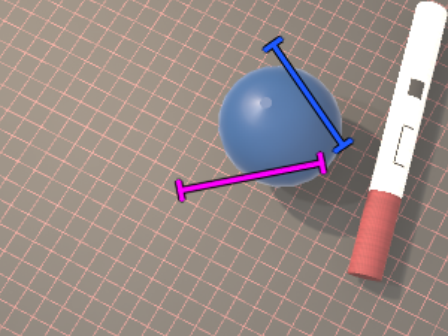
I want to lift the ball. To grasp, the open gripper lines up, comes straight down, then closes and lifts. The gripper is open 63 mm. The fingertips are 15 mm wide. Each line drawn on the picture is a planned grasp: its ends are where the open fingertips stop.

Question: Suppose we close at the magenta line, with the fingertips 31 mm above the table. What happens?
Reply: A finger hits the ball on the way in.
